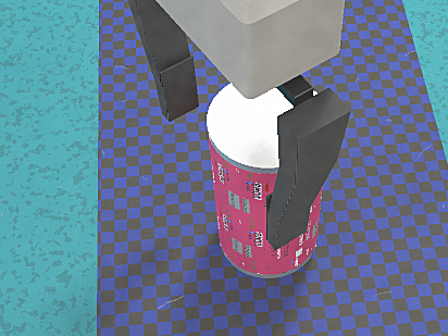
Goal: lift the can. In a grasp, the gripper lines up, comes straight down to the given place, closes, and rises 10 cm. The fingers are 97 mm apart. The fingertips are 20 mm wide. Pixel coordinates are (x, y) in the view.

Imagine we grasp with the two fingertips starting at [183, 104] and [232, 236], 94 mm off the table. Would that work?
No
